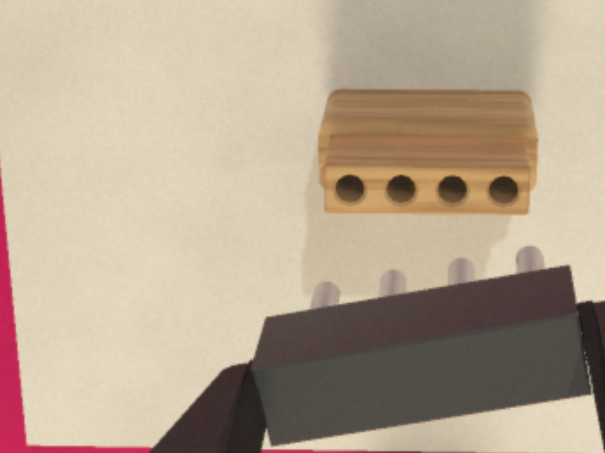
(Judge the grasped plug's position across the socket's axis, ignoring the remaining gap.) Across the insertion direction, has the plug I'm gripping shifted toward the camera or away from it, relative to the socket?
It has shifted toward the camera.
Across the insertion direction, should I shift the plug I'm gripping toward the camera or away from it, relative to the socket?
I should shift it away from the camera.
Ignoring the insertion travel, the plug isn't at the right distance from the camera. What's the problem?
It's too close to the camera.
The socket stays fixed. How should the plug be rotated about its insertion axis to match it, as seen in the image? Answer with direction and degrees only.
clockwise 12 degrees
